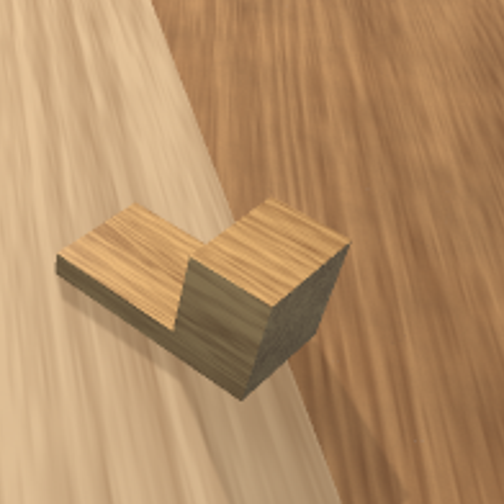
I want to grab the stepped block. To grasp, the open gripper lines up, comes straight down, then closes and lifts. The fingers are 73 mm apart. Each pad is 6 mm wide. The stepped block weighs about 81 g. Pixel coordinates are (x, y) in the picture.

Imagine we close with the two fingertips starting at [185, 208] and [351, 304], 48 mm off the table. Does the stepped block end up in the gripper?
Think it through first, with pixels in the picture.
Way in: clear.
The fingers overlap it by 3 mm from their tips.
Width at the pads: 35 mm
Once gripped, the pads press on it head-on.
Weight: about 81 g
Center of mass: [223, 289], 13 mm horizontally from the middle of where it's gripped
The pads can hold that.
Answer: Yes.
